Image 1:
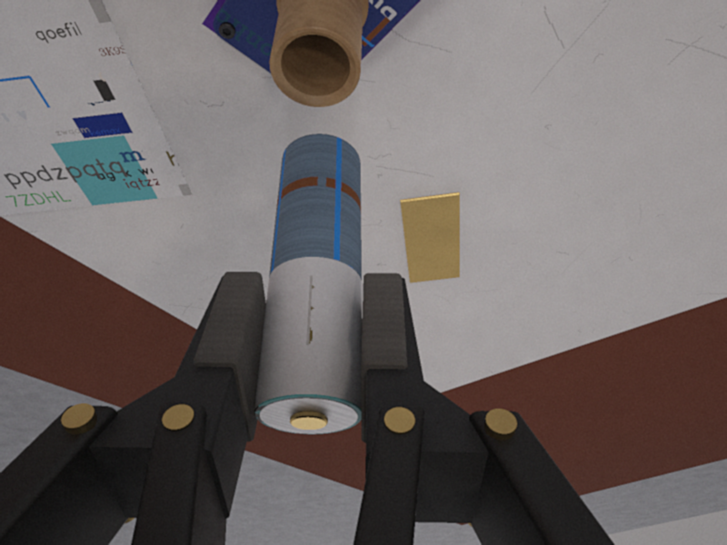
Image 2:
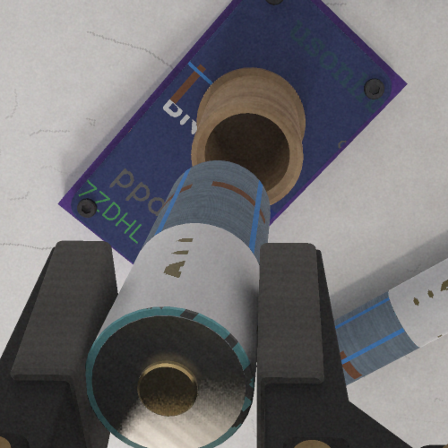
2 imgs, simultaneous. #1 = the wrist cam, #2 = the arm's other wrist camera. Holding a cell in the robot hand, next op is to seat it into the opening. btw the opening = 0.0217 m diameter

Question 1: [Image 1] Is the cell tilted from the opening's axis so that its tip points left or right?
Left
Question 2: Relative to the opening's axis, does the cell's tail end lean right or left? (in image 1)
Right
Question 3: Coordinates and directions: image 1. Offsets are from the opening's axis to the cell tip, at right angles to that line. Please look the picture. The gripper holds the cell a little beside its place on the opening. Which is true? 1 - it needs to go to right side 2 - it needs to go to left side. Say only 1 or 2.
2
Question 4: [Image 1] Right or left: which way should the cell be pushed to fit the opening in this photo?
It should be pushed to the left.
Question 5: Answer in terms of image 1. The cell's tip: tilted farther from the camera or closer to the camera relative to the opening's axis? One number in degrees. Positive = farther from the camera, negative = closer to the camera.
-0.5
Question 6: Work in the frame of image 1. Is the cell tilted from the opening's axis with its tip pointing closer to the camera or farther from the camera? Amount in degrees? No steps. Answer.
Closer, 0.5 deg
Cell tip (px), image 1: (321, 163)
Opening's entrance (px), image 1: (315, 70)
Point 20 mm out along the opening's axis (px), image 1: (310, 111)
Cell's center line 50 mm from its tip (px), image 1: (313, 327)
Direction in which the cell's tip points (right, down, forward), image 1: [-0.01, -0.82, 0.58]
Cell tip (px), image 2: (219, 209)
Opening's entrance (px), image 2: (247, 157)
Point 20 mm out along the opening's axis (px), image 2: (244, 179)
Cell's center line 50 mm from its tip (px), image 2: (188, 315)
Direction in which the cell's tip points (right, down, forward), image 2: [0.04, -0.34, 0.94]
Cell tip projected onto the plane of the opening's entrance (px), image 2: (229, 156)
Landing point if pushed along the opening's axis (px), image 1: (329, 70)
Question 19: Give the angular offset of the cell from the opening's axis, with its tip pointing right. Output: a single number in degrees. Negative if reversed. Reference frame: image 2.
+1.5
